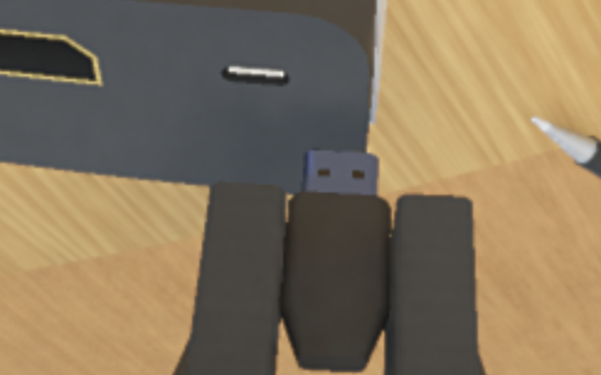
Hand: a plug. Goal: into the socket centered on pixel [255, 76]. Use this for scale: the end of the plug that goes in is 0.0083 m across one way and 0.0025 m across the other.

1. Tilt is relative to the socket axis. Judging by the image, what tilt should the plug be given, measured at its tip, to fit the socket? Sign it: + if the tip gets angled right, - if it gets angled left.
3.1°
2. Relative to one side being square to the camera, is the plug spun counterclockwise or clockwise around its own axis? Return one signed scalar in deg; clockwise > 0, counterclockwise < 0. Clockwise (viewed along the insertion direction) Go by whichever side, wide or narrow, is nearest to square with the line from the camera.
1.3
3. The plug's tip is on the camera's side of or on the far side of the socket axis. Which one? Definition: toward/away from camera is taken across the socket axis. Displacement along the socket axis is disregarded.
camera's side
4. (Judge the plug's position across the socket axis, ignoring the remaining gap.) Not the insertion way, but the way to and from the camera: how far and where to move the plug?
5.4 mm farther from the camera
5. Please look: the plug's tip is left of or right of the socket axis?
right
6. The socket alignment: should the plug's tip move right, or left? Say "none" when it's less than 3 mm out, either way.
left
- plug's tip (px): x=341, y=156
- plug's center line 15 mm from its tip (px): x=336, y=269
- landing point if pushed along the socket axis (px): x=352, y=61
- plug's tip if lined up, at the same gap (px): x=237, y=169
